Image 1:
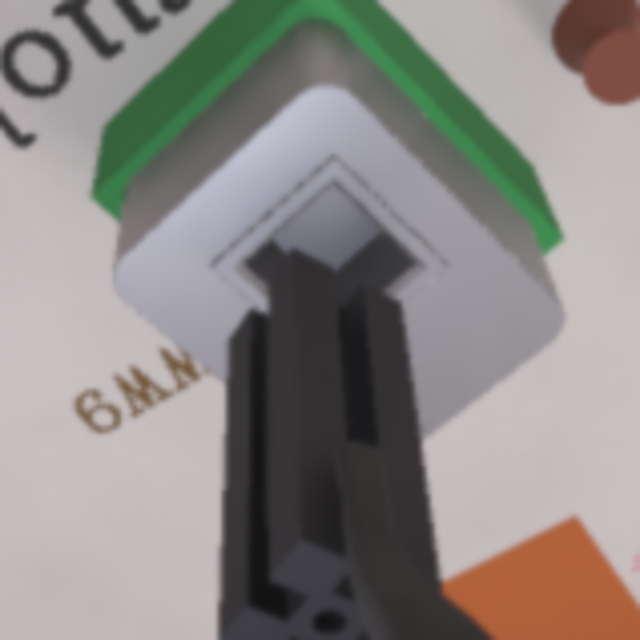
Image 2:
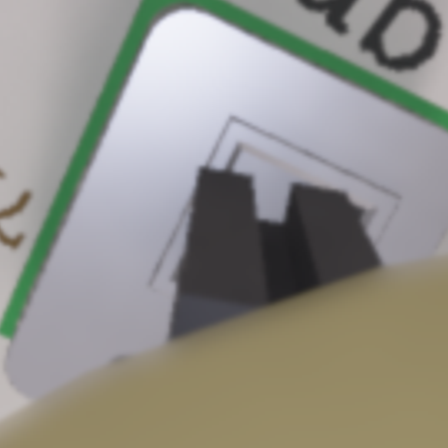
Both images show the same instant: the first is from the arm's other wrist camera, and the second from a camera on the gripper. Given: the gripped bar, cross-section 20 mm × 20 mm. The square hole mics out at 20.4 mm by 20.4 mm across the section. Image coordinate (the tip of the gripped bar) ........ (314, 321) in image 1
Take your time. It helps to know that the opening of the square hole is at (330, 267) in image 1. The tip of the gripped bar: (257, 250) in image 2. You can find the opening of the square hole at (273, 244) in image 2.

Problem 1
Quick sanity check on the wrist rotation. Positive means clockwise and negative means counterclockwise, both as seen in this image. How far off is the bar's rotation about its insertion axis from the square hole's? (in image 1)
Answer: -15.6°
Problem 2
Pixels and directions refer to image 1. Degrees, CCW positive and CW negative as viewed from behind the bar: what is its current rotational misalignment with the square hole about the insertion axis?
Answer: 15.6°
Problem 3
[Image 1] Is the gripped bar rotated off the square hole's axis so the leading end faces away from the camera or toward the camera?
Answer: toward
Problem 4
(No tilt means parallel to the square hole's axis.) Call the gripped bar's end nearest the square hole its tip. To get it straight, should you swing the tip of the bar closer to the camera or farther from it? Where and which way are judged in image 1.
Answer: farther
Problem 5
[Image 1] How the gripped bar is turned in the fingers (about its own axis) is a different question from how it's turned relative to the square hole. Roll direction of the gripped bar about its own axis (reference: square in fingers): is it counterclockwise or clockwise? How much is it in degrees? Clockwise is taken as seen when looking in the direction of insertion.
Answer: 14.6° clockwise
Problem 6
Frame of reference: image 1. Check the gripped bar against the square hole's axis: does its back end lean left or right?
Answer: left
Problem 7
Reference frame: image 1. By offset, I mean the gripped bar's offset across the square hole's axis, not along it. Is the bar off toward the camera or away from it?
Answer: away
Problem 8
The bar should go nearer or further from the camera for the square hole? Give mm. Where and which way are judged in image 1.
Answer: Nearer, 2.1 mm.
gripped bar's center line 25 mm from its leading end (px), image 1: (319, 422)
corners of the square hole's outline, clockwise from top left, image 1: (242, 267), (333, 187), (417, 267), (326, 342)
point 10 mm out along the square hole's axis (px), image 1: (334, 299)
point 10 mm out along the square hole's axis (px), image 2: (280, 260)
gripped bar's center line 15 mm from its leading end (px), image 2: (260, 278)
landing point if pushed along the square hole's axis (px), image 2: (249, 230)
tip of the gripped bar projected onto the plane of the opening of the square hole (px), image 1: (310, 281)
